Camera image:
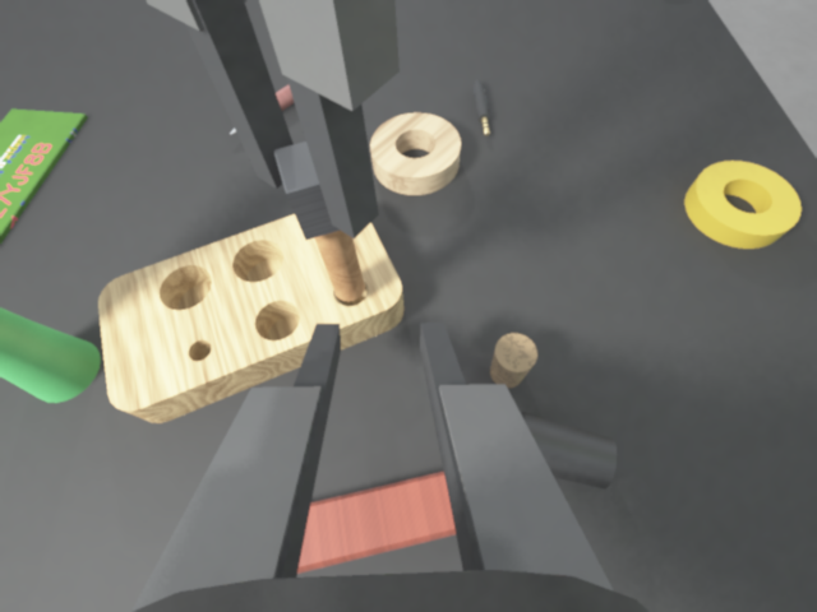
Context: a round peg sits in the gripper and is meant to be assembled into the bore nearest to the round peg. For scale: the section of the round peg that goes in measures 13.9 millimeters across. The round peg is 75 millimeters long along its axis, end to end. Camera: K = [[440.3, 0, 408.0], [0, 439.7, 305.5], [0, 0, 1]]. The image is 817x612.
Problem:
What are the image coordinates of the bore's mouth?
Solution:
(350, 291)
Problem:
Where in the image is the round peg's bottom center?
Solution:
(349, 287)
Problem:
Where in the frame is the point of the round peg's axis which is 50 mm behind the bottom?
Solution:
(326, 216)
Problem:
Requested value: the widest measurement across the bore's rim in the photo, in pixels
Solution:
32 px
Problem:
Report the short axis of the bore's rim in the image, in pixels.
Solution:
27 px
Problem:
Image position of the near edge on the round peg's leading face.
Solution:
(353, 300)
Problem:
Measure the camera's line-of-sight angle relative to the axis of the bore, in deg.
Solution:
31 deg
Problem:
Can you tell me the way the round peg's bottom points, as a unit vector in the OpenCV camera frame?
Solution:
[0.04, 0.46, 0.88]
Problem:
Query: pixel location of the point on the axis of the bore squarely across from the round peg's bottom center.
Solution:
(349, 285)
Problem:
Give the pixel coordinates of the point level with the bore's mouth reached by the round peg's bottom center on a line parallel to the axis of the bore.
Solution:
(351, 293)
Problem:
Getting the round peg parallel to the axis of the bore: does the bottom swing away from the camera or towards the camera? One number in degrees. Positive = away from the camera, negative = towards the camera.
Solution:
0
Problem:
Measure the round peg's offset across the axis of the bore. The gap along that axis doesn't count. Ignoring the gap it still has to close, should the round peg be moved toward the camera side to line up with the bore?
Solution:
No
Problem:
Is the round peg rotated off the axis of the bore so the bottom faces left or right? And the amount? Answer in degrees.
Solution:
0 deg
